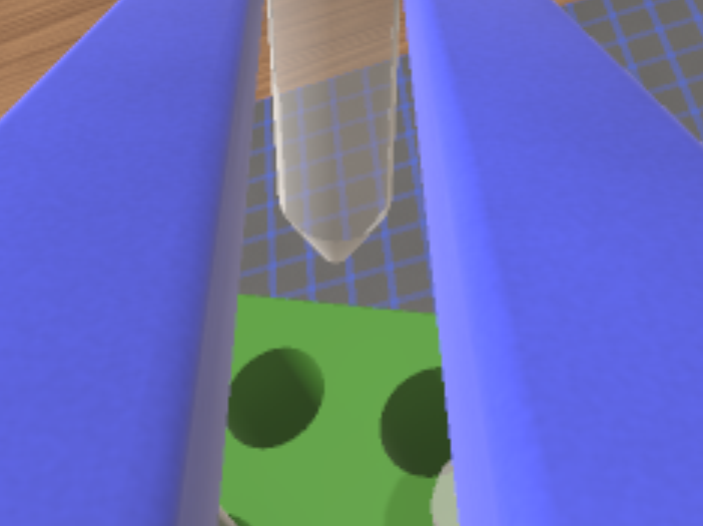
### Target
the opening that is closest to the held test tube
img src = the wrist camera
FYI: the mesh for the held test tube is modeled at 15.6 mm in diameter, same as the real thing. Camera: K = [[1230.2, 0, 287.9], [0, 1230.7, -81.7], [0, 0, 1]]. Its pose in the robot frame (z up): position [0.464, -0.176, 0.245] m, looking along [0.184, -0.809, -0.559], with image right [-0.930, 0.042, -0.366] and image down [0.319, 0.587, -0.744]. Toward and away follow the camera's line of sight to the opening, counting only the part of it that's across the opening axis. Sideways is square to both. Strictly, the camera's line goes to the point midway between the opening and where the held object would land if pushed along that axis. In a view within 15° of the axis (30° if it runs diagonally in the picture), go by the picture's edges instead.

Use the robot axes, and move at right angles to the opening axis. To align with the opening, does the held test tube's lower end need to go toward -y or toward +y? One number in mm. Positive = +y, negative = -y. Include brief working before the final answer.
Move to the right ≈ 0.2 mm, along [-0.94, -0.34, 0.00]
Move further from the camera ≈ -2.6 mm, along [0.34, -0.94, 0.00]
y: 0.2 × -0.34 + -2.6 × -0.94 = 2.4 mm
=> 2.4
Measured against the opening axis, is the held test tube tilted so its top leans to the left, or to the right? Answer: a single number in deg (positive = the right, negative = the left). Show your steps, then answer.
Lower end at [335, 251]
30 mm back along its center line: [334, 118]
If it were straight, that would be at [257, 115]
The difference has a component of 64.9 px to the right
At about 7.68 px/mm, that's 64.9 / 7.68 = 8.5 mm
Its top leans asin(8.5 / 30) = 16° that way, so its lower end points to the left
=> 16
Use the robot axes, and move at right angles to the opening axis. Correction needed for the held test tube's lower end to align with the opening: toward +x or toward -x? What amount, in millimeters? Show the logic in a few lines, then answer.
Move to the right ≈ 0.2 mm, along [-0.94, -0.34, 0.00]
Move further from the camera ≈ -2.6 mm, along [0.34, -0.94, 0.00]
x: 0.2 × -0.94 + -2.6 × 0.34 = -1.1 mm
=> -x, 1.1 mm
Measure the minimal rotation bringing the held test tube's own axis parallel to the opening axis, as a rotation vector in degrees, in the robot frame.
[5, 19, 0]
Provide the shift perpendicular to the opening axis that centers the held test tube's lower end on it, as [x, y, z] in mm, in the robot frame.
[-1.0, 2.4, 0.0]
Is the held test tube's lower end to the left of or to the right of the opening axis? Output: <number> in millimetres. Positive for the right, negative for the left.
-0.2
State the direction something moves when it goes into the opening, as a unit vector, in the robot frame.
[0.00, 0.00, -1.00]
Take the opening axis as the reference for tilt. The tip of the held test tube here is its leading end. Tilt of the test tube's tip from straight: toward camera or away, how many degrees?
Away, 12°
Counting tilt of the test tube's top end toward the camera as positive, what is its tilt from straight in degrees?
12°
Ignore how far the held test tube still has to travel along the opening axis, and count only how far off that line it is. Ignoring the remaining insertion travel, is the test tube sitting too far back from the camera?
Yes.
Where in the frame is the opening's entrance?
[434, 420]
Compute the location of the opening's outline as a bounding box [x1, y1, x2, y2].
[380, 367, 491, 477]
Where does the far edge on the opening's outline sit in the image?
[409, 376]
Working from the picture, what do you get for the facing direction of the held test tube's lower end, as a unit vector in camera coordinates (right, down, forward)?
[0.03, 0.75, 0.66]
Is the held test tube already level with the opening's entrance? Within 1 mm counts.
No
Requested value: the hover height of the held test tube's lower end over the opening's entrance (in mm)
43.8 mm
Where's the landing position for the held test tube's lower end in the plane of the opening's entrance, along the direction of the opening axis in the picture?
[426, 408]
